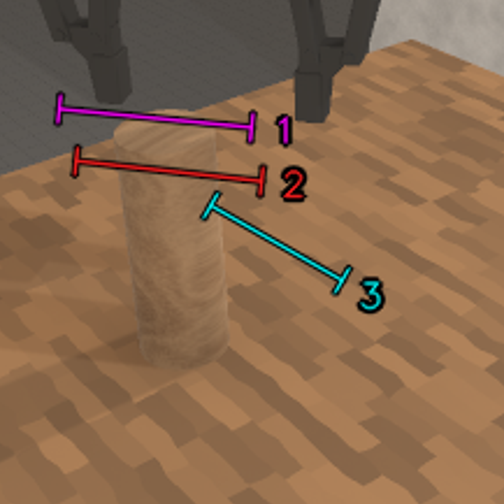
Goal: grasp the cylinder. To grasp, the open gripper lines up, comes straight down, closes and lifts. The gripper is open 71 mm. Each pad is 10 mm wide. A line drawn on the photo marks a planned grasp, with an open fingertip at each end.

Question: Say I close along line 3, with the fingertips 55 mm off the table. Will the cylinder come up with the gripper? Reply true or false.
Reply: false
